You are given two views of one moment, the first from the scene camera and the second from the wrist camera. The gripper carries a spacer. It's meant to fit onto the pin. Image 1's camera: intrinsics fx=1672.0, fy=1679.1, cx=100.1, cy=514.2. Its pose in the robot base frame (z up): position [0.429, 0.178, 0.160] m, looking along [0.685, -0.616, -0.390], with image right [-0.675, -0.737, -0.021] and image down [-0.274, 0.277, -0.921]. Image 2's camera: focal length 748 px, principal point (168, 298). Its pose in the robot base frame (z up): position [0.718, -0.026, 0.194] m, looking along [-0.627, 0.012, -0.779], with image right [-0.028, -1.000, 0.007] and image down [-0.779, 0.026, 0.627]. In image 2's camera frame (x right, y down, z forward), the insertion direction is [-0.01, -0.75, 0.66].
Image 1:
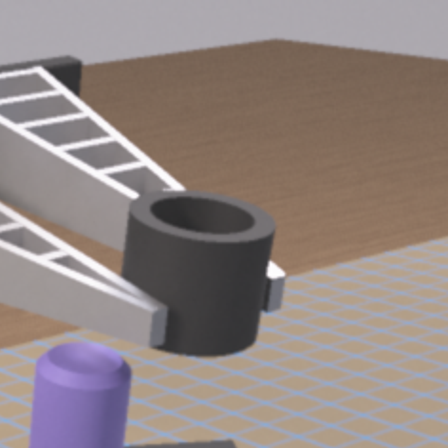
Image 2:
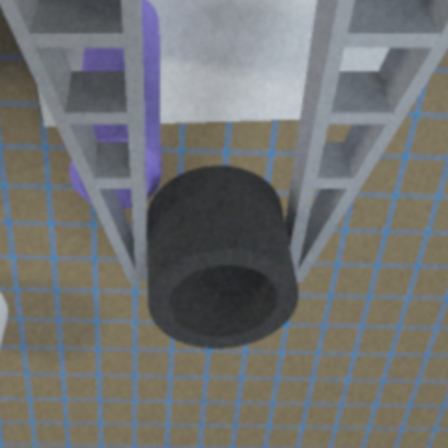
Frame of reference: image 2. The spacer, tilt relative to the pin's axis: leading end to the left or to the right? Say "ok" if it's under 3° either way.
ok
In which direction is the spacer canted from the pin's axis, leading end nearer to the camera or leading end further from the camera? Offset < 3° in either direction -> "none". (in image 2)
none
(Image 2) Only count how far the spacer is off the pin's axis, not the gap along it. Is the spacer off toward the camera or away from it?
away
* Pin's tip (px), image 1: (85, 358)
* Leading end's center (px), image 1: (186, 327)
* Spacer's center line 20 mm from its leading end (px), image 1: (201, 224)
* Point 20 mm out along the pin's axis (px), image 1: (95, 253)
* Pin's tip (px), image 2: (115, 181)
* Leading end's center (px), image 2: (214, 218)
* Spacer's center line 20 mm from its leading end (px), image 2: (222, 295)
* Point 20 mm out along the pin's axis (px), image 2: (111, 256)
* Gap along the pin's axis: 4 mm
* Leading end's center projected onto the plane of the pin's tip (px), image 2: (213, 203)
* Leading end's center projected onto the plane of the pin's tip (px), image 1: (183, 348)
